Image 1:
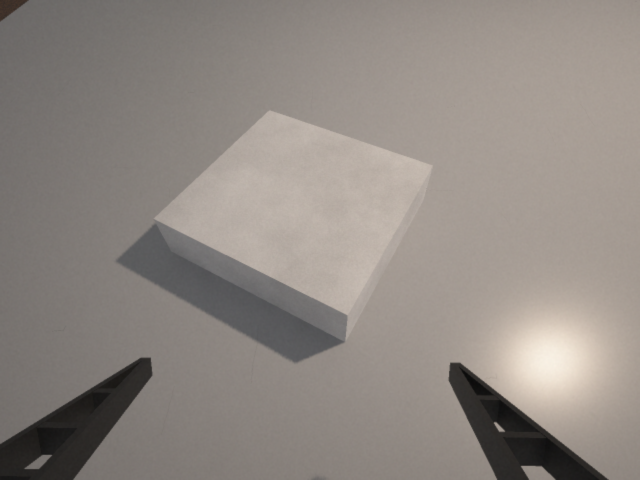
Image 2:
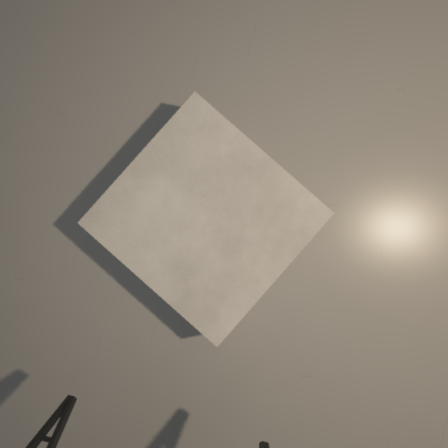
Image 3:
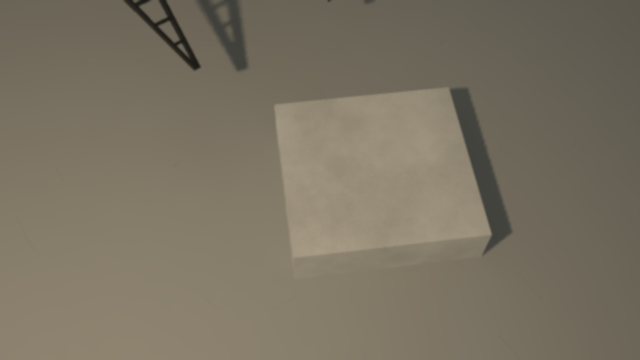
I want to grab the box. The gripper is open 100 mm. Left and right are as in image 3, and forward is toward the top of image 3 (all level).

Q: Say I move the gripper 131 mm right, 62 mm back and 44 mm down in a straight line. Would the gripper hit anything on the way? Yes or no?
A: Yes
